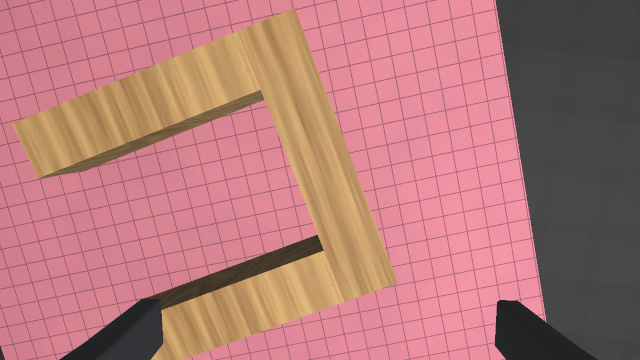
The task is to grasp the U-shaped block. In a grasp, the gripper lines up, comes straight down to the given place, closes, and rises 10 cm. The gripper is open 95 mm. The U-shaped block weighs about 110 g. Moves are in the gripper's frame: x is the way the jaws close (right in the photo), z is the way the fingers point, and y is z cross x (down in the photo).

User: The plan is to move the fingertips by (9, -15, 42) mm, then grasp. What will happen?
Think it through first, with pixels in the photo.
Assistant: Open fingertips: (230, 234) and (473, 234)
Their height above the table: 25 mm
Way in: clear.
The fingers overlap it by 3 mm from their tips.
Width at the pads: 27 mm
Once gripped, the pads press on it about 20° from head-on.
Weight: about 110 g
Center of mass: (240, 189), 46 mm horizontally from the middle of where it's gripped
The pads can hold that.
Answer: It's held firmly, and lifts cleanly.

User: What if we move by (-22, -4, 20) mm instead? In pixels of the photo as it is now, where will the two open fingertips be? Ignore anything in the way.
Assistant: (122, 283) and (404, 284)

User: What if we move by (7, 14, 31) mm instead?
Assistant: (218, 318) and (476, 319)

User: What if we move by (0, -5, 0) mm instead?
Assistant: (161, 304) and (496, 306)

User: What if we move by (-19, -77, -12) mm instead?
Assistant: (39, 32) and (450, 28)

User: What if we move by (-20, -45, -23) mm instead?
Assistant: (9, 175) and (457, 174)
